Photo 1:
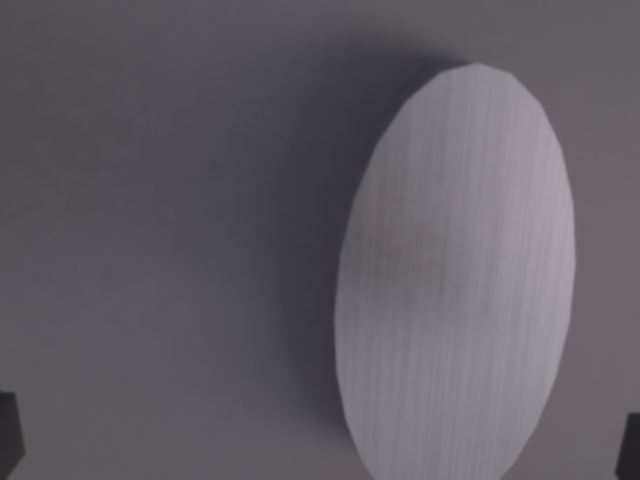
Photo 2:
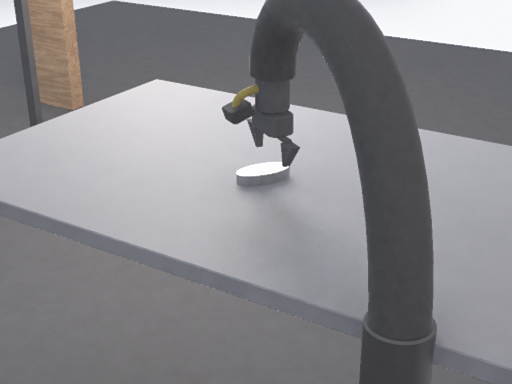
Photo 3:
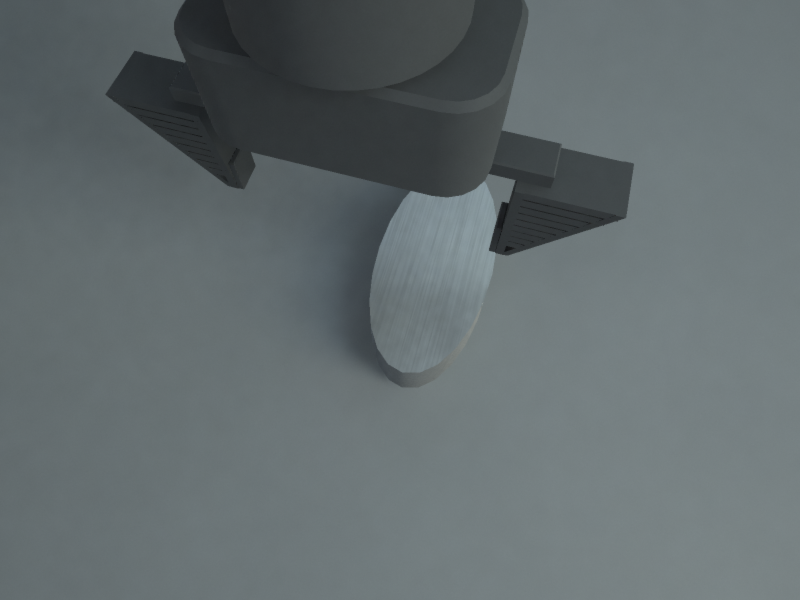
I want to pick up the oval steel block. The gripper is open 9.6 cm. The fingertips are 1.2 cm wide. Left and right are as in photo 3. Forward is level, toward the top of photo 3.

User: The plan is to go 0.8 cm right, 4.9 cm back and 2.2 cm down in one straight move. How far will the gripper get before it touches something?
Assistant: All the way
